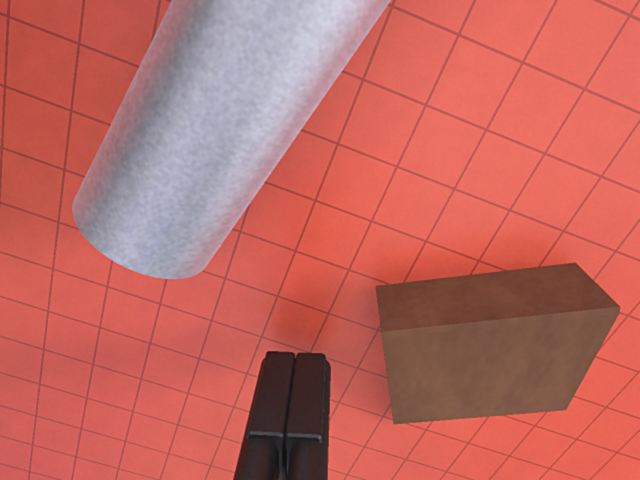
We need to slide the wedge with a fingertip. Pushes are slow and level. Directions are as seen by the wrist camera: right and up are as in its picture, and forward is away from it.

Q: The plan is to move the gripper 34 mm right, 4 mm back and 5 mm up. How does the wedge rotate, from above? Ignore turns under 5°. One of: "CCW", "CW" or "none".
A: none

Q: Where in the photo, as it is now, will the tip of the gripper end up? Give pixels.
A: (410, 365)

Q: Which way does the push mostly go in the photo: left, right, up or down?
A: right

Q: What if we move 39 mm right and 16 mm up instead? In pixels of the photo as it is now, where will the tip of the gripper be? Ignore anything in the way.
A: (421, 326)

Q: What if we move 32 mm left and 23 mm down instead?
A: (192, 450)

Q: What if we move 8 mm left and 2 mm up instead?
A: (269, 369)
